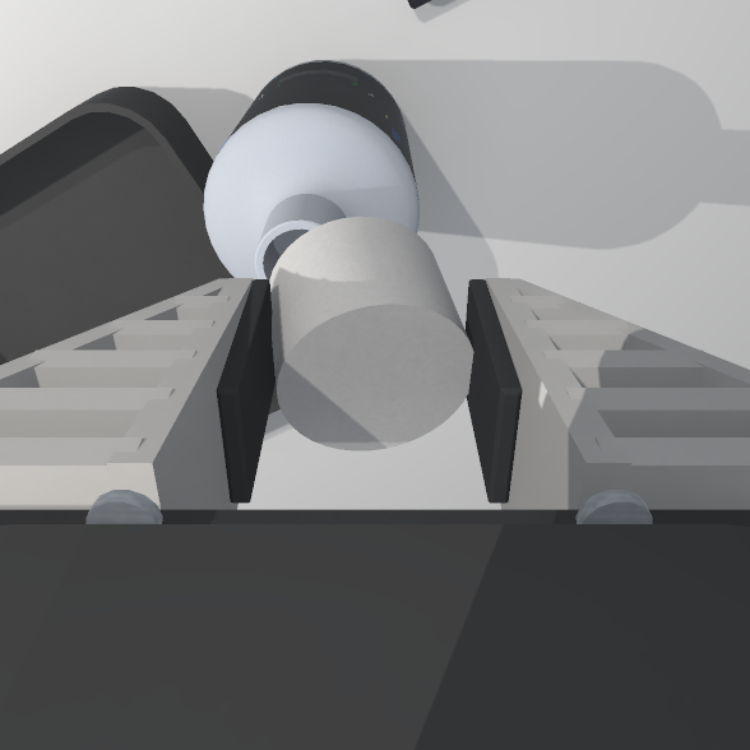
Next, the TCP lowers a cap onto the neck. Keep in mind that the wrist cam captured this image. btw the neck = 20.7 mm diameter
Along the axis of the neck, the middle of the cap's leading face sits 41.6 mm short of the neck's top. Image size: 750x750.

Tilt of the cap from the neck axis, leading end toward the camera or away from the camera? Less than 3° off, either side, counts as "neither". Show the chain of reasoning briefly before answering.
Leading end at [354, 290]
20 mm back along its center line: [376, 377]
If it were straight, that would be at [352, 356]
The difference has a component of 20.5 px away from the camera
At about 6.31 px/mm, that's 20.5 / 6.31 = 3.2 mm
Its back end leans asin(3.2 / 20) = 9° that way, so its leading end points toward the camera
So: toward
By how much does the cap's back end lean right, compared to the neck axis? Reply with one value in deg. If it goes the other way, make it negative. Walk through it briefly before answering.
Leading end at [354, 290]
20 mm back along its center line: [376, 377]
If it were straight, that would be at [352, 356]
The difference has a component of 27.9 px right
At about 7.39 px/mm, that's 27.9 / 7.39 = 3.8 mm
Its back end leans asin(3.8 / 20) = 11° that way, so its leading end points left
So: 11
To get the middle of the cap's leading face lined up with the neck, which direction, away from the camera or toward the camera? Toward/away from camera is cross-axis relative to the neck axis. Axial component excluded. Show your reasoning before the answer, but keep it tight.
Leading end at [354, 290], neck at [301, 265]
Gap along the axis ≈ 41.6 mm
Pushed straight on, it lands at [358, 203]
Its miss has a component of 69.6 px toward the camera
Scale that way ≈ 4.38 px/mm
Offset = 69.6 / 4.38 = 15.9 mm
So: away
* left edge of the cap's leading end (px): [268, 288]
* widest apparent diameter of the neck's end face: 91 px
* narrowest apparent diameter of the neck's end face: 82 px
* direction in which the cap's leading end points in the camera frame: [-0.16, -0.64, 0.75]
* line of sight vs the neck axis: 25°
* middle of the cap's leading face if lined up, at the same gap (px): [281, 366]
